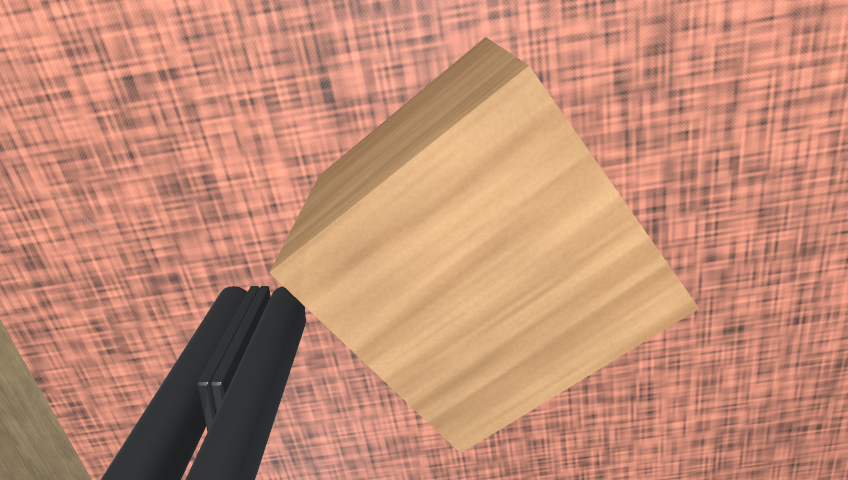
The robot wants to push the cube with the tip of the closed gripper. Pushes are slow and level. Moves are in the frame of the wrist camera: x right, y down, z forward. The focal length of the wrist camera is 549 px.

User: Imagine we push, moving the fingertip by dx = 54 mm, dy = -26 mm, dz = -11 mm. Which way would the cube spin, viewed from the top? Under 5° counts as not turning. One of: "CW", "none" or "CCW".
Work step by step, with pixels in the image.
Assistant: The push goes from (263, 309) to (473, 208).
In the image, it goes mostly right.
The center of mass is at (474, 229). Projected to the push's height, it's at (477, 242).
The push's line passes above the center of mass.
Pushing right, above the center of mass, turns it clockwise.
Answer: CW

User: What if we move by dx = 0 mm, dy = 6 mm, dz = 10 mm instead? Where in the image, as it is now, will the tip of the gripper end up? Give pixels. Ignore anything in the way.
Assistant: (273, 325)

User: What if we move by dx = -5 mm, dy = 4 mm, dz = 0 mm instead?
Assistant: (243, 324)

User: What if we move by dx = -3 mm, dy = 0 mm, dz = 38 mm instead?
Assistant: (286, 294)

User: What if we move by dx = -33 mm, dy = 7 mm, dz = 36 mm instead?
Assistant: (193, 317)

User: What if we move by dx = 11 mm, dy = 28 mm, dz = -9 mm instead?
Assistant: (295, 430)

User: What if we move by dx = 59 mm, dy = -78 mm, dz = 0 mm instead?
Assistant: (490, 11)
